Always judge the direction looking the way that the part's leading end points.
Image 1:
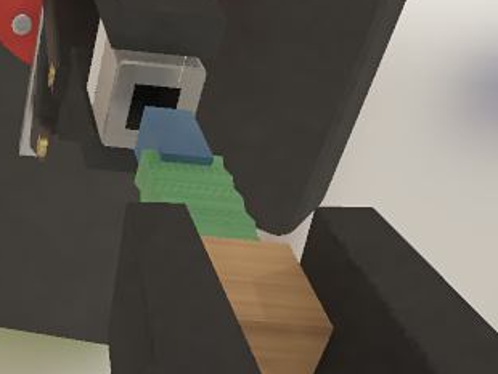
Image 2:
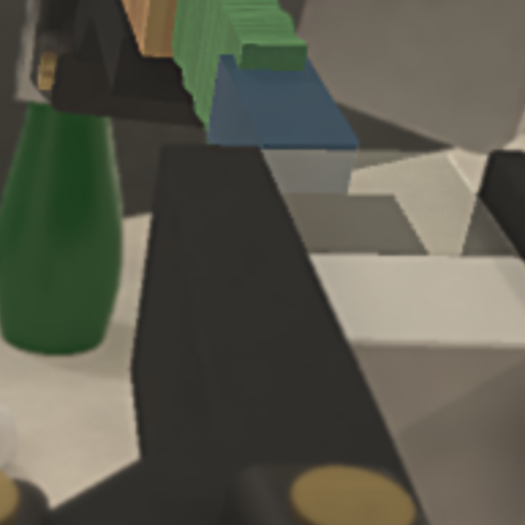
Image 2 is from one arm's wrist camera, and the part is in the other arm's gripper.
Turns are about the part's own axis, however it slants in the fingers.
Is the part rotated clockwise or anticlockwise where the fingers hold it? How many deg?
Clockwise, 4°
